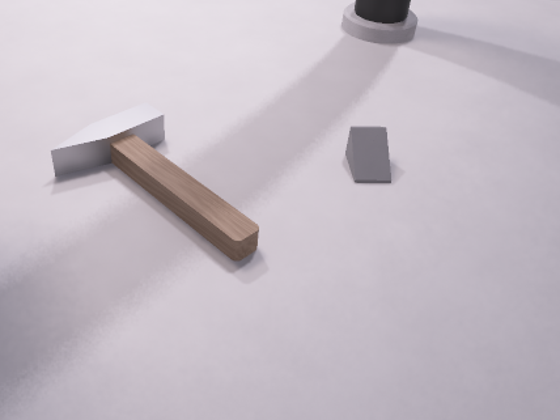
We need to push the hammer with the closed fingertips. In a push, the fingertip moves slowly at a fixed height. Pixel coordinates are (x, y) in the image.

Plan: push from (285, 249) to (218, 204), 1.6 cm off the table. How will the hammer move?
It slides along with almost no turn.
